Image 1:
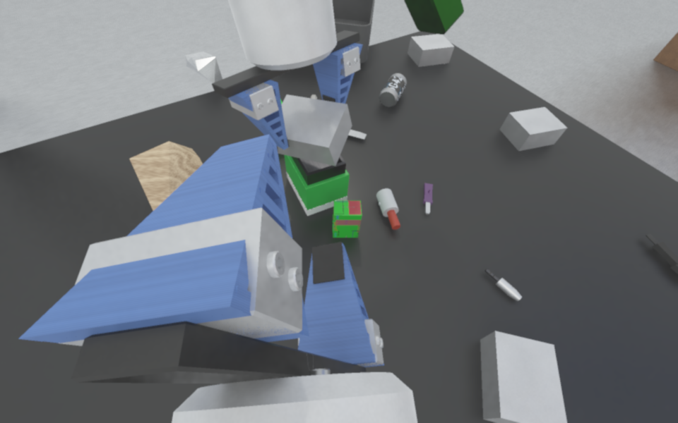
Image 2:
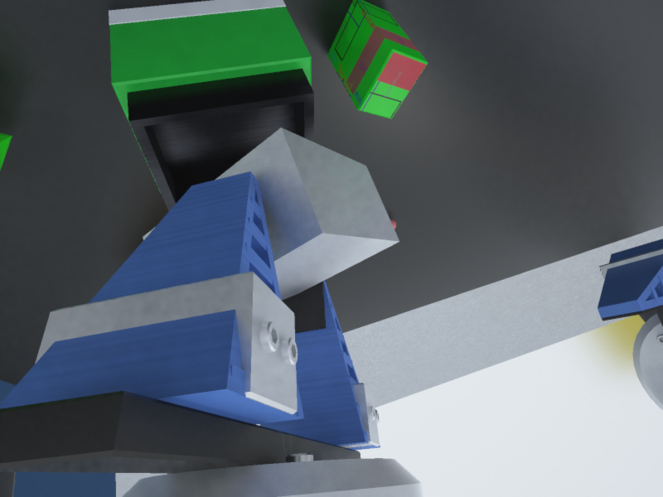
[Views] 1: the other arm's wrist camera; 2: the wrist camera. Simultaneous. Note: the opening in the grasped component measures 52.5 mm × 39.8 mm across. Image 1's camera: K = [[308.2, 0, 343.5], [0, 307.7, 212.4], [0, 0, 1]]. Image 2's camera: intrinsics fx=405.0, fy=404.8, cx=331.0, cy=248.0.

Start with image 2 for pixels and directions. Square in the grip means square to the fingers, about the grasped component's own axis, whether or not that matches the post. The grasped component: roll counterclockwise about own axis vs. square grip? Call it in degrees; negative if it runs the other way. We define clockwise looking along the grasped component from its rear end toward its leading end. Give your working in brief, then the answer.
Across its leading end, its midline runs from [201, 239] to [330, 148]
Square in the fingers, that would run from [176, 234] to [344, 162]
So it's rolled about 24° counterclockwise
Answer: 24

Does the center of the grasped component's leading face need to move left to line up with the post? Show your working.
Leading end at [259, 198], post at [236, 158]
Gap along the axis ≈ 17.2 mm
Pushed straight on, it lands at [247, 160]
Its miss has a component of 10.9 px right
Scale that way ≈ 3.18 px/mm
Offset = 10.9 / 3.18 = 3.4 mm
Answer: Yes

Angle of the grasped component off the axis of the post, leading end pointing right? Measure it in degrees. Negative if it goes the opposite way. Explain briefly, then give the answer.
Leading end at [259, 198]
20 mm back along its center line: [280, 259]
If it were straight, that would be at [274, 252]
The difference has a component of 4.6 px right
At about 3.6 px/mm, that's 4.6 / 3.6 = 1.3 mm
Its rear end leans asin(1.3 / 20) = 4° that way, so its leading end points left
Answer: -4

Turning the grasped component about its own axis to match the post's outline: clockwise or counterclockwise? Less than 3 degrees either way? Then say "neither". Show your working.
Across its leading end, its midline runs from [201, 239] to [330, 148]
Matched to the post, that would run from [164, 225] to [343, 175]
So it's rolled about 43° counterclockwise
Answer: Clockwise

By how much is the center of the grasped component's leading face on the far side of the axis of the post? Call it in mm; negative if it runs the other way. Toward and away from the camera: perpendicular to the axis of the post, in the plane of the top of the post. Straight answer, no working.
1.9

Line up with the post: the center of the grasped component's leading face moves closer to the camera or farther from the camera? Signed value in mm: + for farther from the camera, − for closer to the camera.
-1.9

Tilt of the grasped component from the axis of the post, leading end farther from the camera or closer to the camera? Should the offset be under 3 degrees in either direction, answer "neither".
Closer

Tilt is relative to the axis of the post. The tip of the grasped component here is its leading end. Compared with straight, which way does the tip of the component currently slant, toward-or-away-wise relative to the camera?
Toward the camera
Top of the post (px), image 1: [315, 151]
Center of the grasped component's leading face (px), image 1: [314, 139]
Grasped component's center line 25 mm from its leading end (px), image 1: [307, 120]
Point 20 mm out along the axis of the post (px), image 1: [315, 134]
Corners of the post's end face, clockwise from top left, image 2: [128, 121], [314, 93], [313, 184], [169, 213]
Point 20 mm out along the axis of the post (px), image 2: [248, 204]
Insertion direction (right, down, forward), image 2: [-0.30, -0.79, 0.53]
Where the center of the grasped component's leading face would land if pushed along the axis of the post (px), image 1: [315, 154]

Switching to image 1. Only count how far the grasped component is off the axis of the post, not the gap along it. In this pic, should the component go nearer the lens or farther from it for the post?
Farther

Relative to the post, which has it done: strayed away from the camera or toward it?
toward
